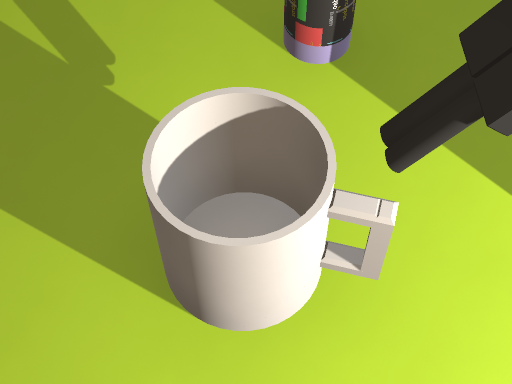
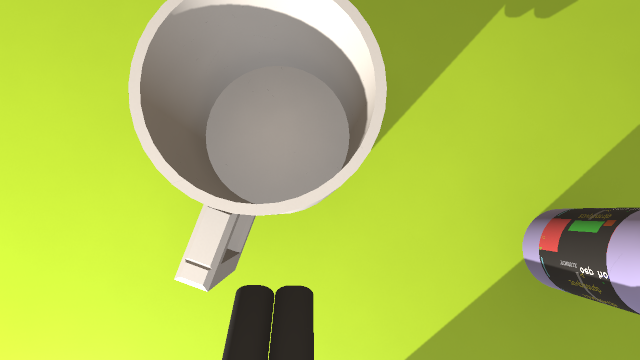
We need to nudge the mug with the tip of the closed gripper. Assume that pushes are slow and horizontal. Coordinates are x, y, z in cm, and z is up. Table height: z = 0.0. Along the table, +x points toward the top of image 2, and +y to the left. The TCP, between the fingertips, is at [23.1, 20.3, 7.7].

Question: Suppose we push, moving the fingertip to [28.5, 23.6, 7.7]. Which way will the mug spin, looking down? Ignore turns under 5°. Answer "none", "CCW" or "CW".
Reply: CW

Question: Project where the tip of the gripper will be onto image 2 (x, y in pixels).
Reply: [176, 128]

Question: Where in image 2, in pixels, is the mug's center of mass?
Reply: [267, 134]

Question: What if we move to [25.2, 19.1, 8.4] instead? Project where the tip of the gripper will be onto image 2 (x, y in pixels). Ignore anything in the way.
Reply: [312, 229]
